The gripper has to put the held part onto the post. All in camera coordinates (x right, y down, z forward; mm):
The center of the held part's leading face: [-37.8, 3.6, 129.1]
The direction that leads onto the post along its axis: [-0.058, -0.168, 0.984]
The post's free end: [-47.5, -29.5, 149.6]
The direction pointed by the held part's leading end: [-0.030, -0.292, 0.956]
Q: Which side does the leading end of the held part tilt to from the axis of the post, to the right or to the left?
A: right
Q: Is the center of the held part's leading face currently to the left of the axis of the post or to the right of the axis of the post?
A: right
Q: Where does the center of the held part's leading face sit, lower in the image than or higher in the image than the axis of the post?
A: lower
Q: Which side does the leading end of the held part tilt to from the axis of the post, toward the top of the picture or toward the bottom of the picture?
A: up
